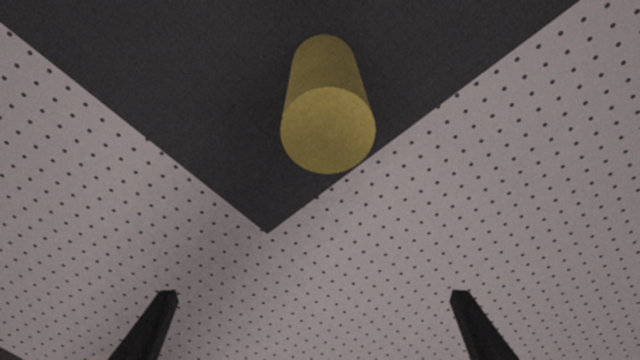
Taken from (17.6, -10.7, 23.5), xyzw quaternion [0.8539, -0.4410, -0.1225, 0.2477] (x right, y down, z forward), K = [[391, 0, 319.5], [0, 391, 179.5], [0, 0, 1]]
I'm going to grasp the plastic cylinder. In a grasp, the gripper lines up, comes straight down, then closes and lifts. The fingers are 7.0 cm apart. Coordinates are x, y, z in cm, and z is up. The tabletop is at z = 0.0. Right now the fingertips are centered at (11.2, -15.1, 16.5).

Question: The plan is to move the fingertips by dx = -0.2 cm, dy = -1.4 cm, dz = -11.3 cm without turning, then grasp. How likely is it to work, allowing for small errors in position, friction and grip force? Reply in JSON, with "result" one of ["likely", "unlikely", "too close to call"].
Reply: {"result": "too close to call"}
